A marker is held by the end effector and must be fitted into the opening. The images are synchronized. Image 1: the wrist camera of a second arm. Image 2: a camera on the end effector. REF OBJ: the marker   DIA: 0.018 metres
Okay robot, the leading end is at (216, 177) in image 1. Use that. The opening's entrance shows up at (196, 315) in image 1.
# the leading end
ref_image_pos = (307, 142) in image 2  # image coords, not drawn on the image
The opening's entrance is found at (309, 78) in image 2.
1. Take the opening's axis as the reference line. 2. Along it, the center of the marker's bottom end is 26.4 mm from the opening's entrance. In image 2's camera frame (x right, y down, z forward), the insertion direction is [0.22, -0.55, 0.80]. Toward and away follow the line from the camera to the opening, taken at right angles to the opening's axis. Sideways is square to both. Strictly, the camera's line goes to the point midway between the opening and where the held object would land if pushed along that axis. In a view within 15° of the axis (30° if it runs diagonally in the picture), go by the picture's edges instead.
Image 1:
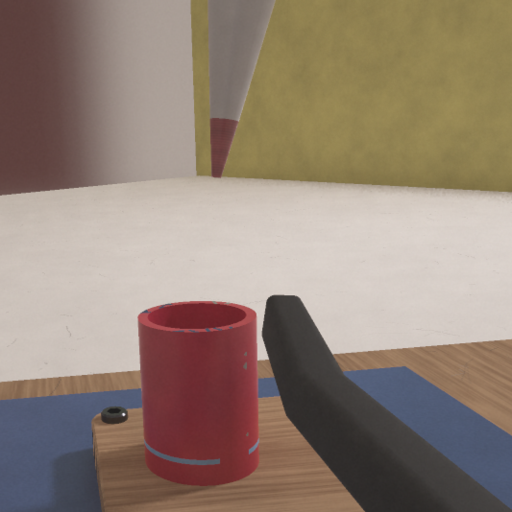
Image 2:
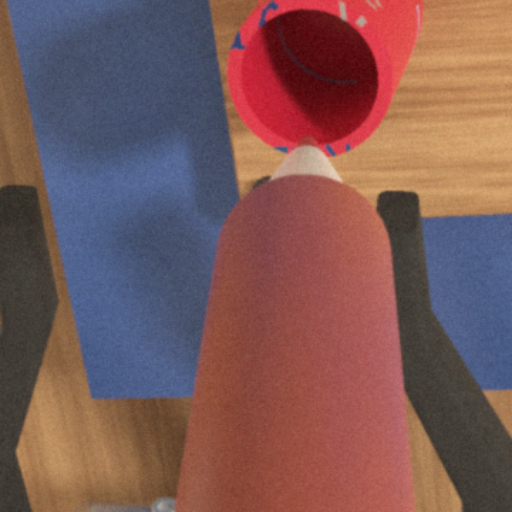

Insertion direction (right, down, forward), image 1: [0.06, 0.98, 0.20]

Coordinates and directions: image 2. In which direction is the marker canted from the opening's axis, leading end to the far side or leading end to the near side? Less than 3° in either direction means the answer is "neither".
Far side
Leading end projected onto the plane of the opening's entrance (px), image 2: (343, 70)
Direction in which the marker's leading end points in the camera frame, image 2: [0.05, -0.48, 0.88]
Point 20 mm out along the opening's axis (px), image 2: (280, 132)
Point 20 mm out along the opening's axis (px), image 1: (192, 213)
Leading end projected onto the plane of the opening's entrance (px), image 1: (220, 312)
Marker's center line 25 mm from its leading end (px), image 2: (305, 205)

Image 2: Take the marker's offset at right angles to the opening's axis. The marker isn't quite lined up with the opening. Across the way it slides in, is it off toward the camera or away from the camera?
toward

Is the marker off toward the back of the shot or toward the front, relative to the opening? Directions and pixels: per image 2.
Toward the front
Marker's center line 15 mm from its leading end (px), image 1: (227, 97)

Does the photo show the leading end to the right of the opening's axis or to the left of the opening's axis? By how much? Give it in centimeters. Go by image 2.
0.36 cm right
